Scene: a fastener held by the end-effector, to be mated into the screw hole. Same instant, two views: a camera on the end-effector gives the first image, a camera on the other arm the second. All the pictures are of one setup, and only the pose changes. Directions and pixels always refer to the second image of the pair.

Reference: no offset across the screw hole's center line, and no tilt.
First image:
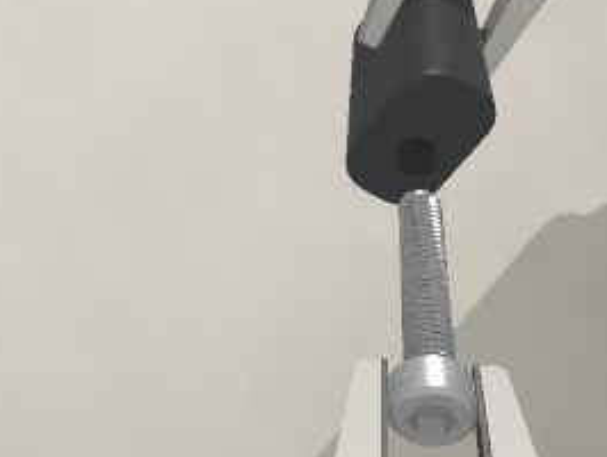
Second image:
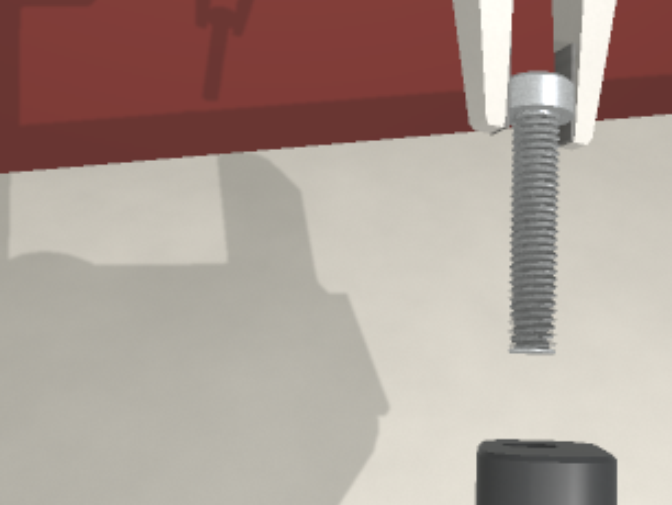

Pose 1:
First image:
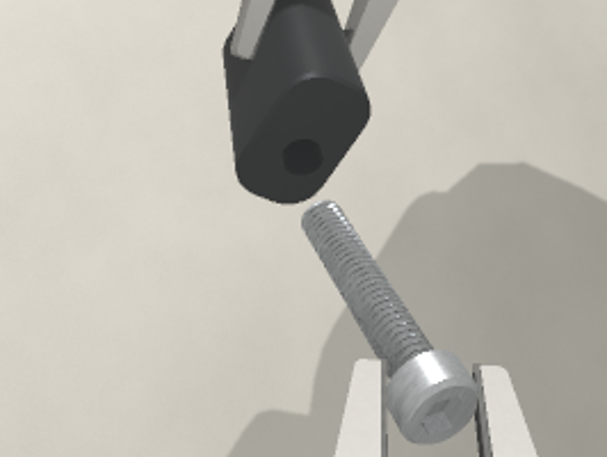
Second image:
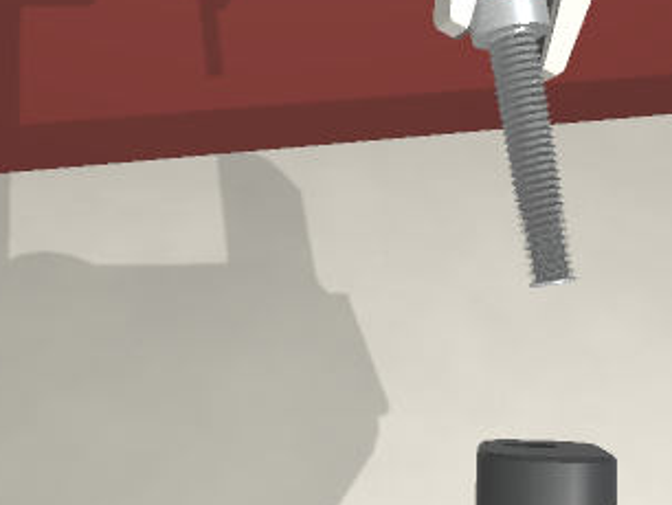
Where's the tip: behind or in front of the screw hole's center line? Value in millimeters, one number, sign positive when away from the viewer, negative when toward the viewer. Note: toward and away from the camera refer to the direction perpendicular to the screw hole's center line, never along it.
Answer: -4

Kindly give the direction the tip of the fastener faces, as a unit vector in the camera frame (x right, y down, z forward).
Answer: [0.17, 0.99, 0.03]

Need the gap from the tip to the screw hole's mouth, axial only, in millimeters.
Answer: 26 mm

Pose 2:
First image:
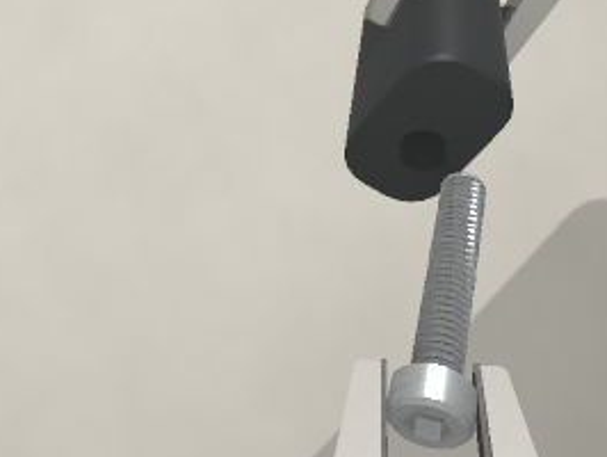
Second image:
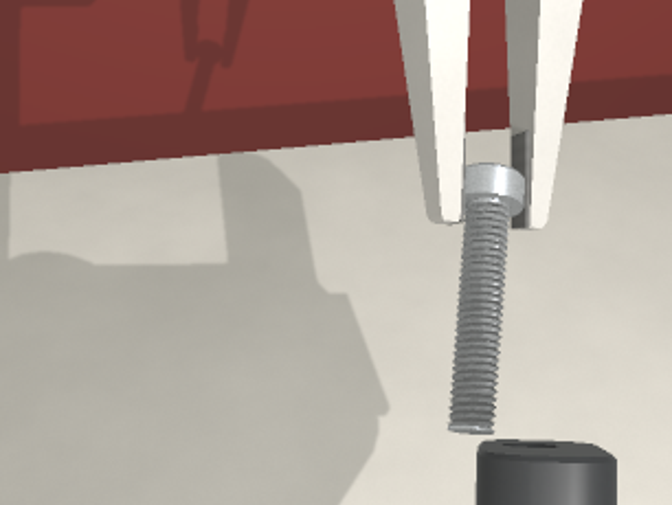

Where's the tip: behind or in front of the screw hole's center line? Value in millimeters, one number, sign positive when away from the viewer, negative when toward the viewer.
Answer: 1

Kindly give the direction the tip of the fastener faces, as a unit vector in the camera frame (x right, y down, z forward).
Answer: [-0.08, 0.96, -0.25]

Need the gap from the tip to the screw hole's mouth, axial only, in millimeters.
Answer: 2 mm
